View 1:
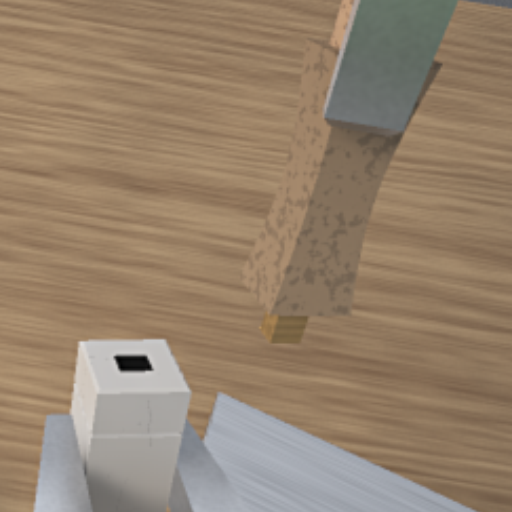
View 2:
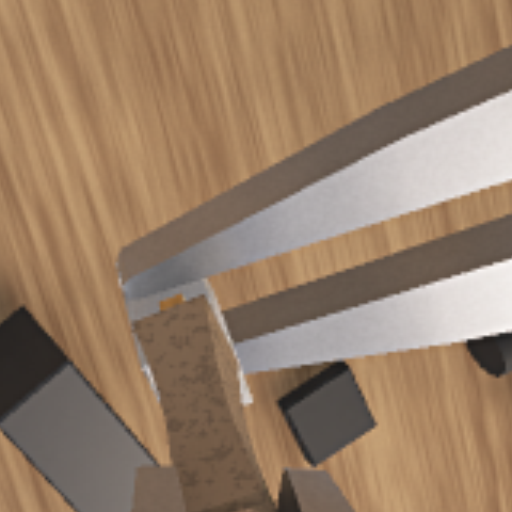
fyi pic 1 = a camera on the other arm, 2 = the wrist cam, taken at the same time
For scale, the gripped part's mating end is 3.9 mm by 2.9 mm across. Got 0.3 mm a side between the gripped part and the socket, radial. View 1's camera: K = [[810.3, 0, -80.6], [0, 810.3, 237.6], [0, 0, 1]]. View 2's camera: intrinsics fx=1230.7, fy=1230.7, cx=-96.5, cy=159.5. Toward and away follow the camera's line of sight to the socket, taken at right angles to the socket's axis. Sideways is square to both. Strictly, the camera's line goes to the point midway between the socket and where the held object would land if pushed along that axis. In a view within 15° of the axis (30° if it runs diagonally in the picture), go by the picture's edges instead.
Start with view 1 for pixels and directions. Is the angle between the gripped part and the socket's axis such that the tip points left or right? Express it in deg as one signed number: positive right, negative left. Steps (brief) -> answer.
Tip at [279, 337]
20 mm back along its center line: [325, 195]
If it were straight, that would be at [317, 196]
The difference has a component of 7.7 px right
At about 9.55 px/mm, that's 7.7 / 9.55 = 0.8 mm
Its tail end leans asin(0.8 / 20) = 2° that way, so its tip points left
So: -2
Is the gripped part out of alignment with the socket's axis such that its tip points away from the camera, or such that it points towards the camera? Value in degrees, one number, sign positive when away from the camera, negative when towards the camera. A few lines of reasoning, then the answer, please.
If it were straight, the gripped part would be seen about 57° from end-on
It's seen about 60° from end-on
Its tail end leans 60 - 57 = 3° away from the camera, so its tip points towards the camera
So: -3
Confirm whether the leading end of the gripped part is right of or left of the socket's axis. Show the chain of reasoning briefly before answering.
Tip at [279, 337], socket at [133, 363]
Gap along the axis ≈ 5.5 mm
Pushed straight in, it lands at [270, 371]
Its miss has a component of 135.5 px right
Scale that way ≈ 8.12 px/mm
Offset = 135.5 / 8.12 = 16.7 mm
So: right
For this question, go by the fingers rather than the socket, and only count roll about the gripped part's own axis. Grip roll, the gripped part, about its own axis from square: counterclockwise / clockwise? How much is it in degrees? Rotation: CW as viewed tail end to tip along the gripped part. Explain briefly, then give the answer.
Across its tip, its midline runs from [264, 337] to [294, 337]
Square in the fingers, that would run from [263, 332] to [296, 341]
So it's rolled about 28° counterclockwise
So: counterclockwise, 28°
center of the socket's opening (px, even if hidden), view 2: [198, 386]
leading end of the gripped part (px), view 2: [176, 309]
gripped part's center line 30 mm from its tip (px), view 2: [223, 489]
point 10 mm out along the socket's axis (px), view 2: [215, 441]
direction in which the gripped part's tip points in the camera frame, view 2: [0.04, -0.47, 0.88]
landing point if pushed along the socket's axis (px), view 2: [167, 281]
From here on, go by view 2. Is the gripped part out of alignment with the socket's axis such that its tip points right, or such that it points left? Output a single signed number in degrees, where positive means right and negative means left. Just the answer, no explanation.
1
